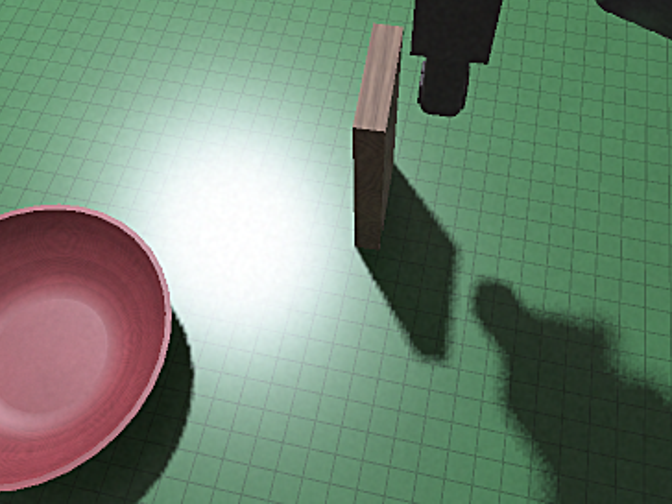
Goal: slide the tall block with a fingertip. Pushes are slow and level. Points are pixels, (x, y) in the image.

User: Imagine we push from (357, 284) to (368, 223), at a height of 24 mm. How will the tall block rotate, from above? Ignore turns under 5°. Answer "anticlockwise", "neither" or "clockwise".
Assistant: neither
